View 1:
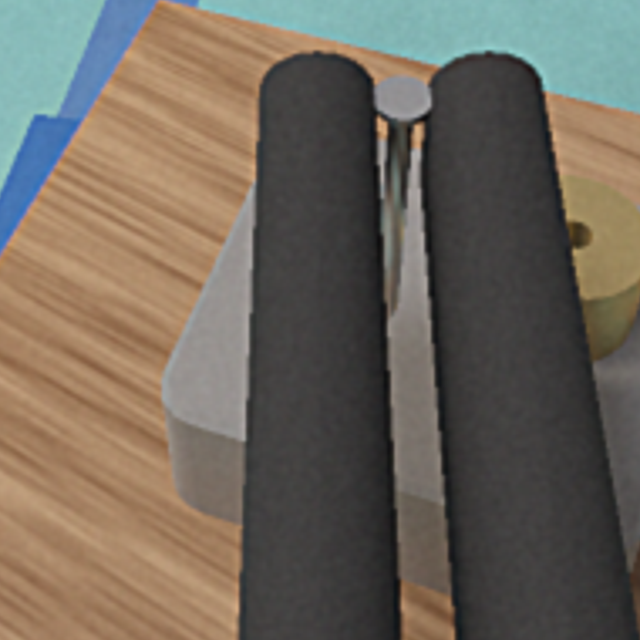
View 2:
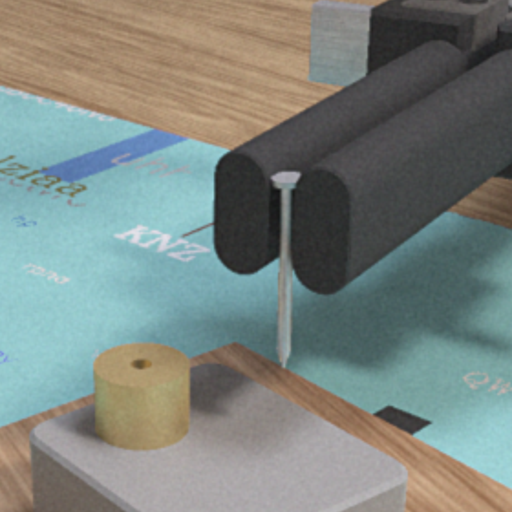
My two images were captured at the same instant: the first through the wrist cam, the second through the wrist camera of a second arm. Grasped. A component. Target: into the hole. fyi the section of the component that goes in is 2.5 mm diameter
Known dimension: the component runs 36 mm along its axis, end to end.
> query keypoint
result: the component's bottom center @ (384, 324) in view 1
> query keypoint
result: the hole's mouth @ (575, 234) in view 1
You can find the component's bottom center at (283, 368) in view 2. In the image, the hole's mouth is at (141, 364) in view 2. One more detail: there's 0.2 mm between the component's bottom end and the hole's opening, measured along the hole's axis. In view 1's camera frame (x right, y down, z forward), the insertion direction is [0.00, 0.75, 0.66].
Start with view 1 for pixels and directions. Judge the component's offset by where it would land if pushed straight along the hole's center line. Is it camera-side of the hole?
Yes.

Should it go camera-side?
No.

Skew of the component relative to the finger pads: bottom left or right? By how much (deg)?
Left, 1°
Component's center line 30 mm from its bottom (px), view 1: (399, 140)
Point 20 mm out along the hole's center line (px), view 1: (599, 118)
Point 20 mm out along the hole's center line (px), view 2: (139, 262)
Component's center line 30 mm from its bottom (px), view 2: (287, 210)
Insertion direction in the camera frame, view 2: [0.05, 0.86, 0.50]
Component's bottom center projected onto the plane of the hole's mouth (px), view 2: (283, 368)
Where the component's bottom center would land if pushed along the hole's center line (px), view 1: (384, 324)

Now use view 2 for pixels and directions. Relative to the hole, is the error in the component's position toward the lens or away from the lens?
Toward the lens
